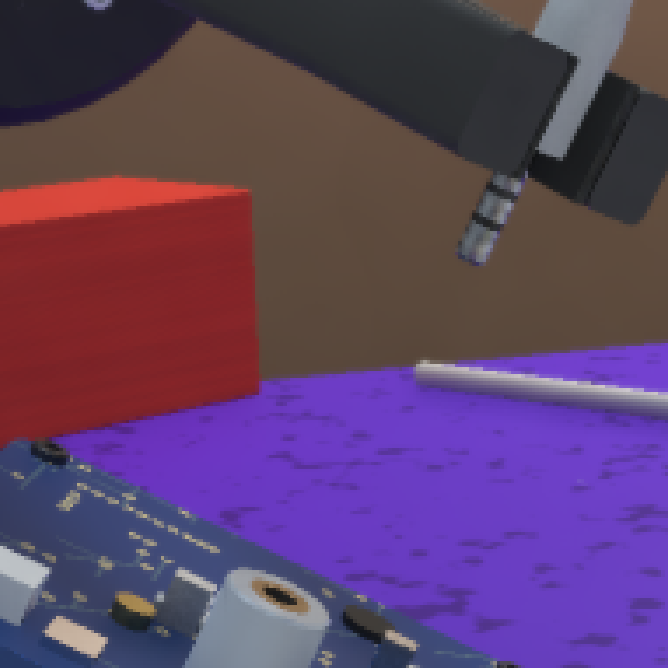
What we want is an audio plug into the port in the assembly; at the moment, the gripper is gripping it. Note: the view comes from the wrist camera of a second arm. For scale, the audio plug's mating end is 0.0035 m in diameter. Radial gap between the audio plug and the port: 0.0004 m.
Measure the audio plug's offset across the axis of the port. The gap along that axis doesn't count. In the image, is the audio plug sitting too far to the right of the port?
Yes
